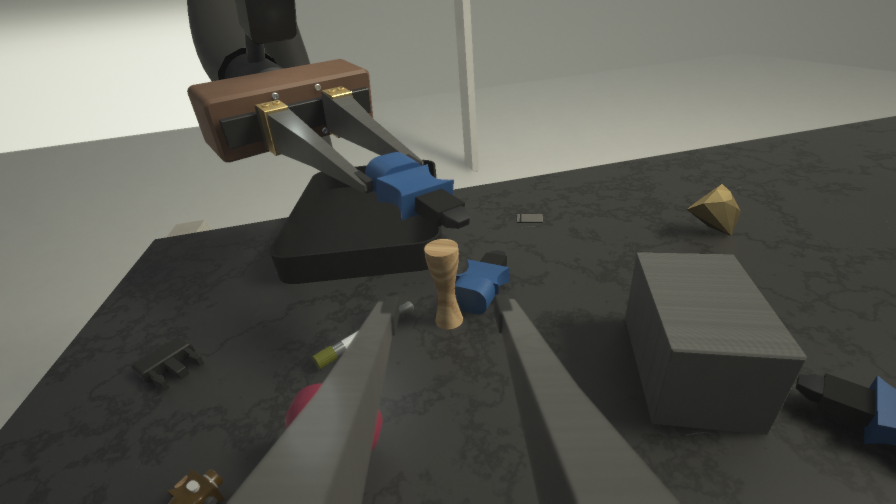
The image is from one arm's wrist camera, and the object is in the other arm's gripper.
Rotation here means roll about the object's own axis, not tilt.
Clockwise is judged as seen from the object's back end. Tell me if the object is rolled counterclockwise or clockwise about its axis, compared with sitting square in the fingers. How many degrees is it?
Counterclockwise, 4 degrees
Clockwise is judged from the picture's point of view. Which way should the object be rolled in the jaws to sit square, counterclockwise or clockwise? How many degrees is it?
Counterclockwise, 4 degrees
